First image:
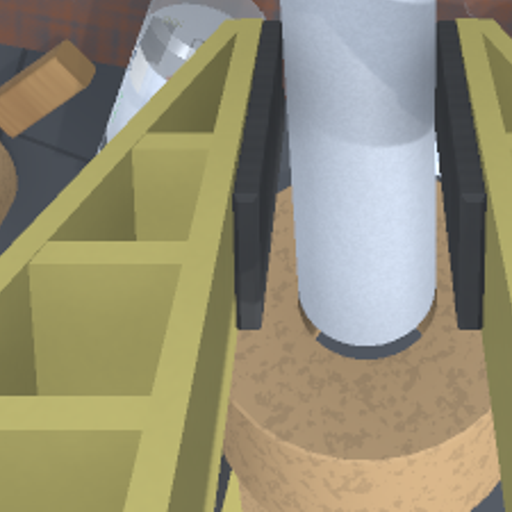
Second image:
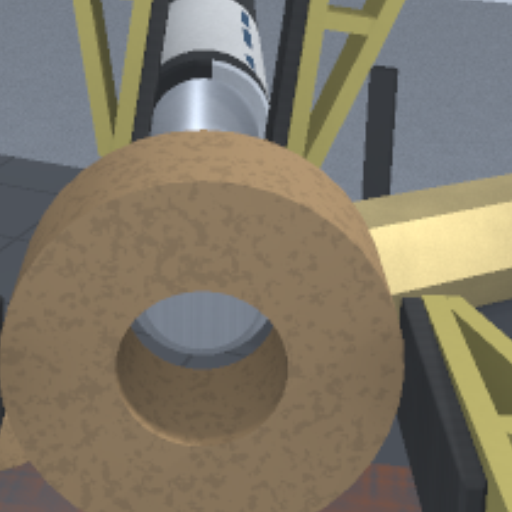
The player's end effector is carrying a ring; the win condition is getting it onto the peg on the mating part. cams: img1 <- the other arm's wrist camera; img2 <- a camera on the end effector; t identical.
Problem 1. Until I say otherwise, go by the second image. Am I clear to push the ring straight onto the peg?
Yes. It's lined up and straight, so slide it straight on.
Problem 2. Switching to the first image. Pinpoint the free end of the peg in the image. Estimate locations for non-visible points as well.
x=367, y=292
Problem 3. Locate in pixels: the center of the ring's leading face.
x=367, y=293
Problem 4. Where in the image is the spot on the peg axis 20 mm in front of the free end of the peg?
x=370, y=402
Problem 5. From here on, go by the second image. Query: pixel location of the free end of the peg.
x=202, y=296
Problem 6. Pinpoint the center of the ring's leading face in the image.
x=202, y=299
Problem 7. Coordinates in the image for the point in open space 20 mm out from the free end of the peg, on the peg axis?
x=201, y=401
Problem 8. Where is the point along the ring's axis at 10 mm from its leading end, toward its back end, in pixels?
x=201, y=348
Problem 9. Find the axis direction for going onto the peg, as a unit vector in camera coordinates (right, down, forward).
[-0.01, -0.22, 0.97]
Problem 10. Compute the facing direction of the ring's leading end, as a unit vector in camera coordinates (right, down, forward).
[-0.01, -0.22, 0.97]
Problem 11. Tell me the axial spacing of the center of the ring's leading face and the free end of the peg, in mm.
0
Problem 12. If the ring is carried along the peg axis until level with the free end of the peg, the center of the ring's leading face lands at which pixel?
x=202, y=298
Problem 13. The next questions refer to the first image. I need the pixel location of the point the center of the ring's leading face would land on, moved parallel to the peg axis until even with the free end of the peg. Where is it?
x=367, y=291
